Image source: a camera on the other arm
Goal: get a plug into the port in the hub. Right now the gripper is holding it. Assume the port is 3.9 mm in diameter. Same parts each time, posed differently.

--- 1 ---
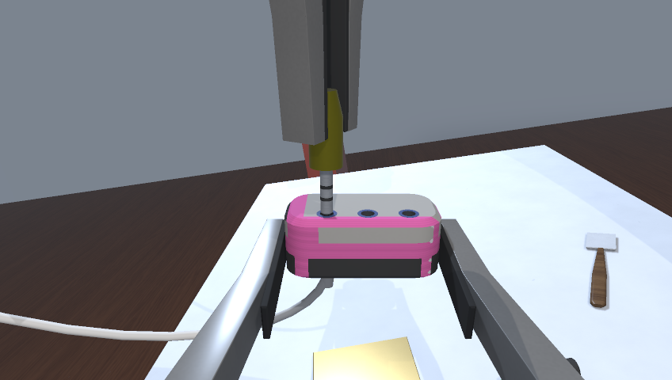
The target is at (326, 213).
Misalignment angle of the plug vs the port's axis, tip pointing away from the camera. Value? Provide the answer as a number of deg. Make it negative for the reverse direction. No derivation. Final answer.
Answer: 0

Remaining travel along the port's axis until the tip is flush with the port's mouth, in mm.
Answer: 0.1 mm

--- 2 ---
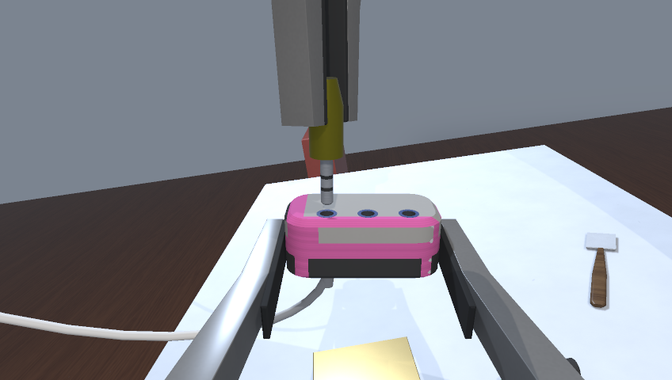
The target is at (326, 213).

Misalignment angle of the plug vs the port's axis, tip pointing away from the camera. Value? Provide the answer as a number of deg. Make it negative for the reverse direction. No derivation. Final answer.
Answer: 0

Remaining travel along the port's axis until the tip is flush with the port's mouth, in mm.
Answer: 3.1 mm

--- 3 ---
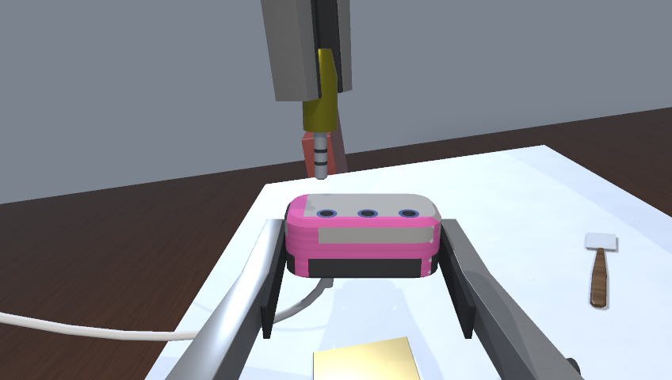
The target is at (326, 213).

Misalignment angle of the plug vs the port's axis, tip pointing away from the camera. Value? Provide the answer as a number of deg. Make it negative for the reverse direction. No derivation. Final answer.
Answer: -1

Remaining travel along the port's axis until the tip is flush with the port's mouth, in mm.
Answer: 10.2 mm

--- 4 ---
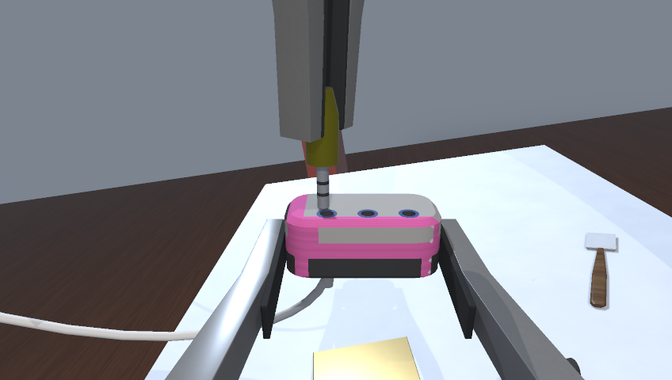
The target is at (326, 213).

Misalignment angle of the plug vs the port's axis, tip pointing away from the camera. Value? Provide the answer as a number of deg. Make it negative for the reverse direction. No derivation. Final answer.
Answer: 0

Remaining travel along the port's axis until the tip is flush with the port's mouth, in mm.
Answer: 0.2 mm

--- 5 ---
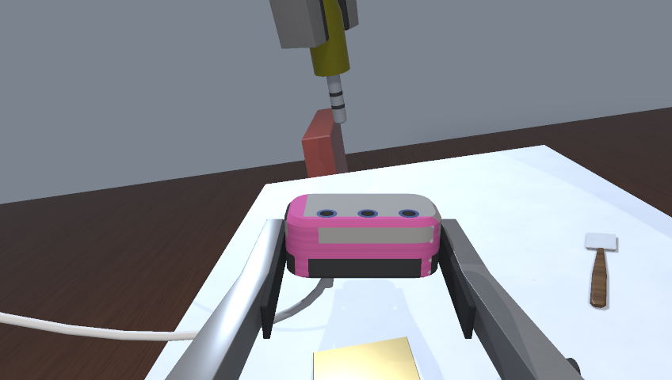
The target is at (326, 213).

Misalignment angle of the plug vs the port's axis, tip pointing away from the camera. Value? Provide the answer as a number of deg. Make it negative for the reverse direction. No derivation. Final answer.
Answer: +9

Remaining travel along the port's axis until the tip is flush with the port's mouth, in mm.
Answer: 25.7 mm

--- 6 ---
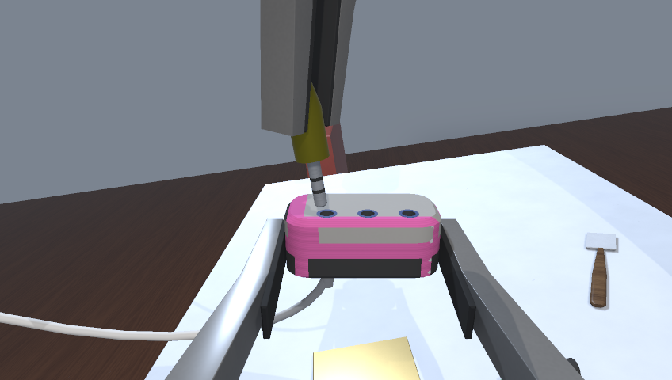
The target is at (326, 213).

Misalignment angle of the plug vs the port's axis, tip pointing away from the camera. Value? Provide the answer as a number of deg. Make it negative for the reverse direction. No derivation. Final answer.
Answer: 0

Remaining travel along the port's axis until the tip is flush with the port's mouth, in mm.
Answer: 3.0 mm

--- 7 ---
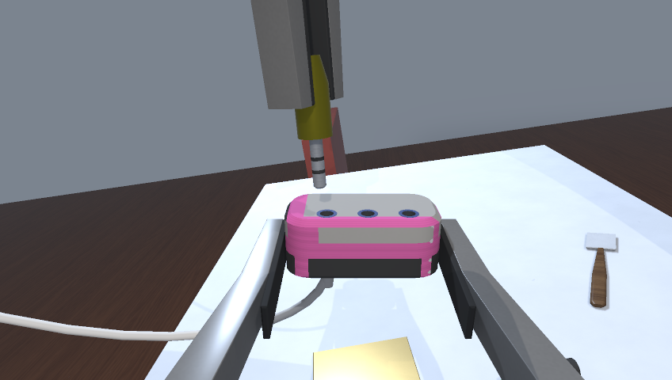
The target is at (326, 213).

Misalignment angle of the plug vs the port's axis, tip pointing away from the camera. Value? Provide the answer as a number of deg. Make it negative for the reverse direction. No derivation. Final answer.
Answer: -3

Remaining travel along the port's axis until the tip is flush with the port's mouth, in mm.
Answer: 8.8 mm

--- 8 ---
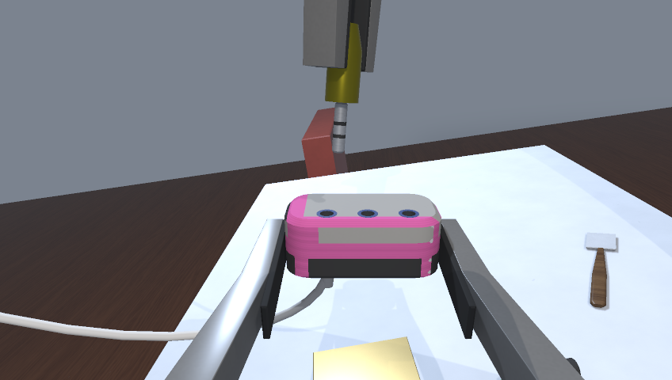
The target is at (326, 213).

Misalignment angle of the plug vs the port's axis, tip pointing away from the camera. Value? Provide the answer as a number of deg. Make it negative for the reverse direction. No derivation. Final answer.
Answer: -8

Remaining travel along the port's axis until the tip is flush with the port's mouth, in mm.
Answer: 16.5 mm
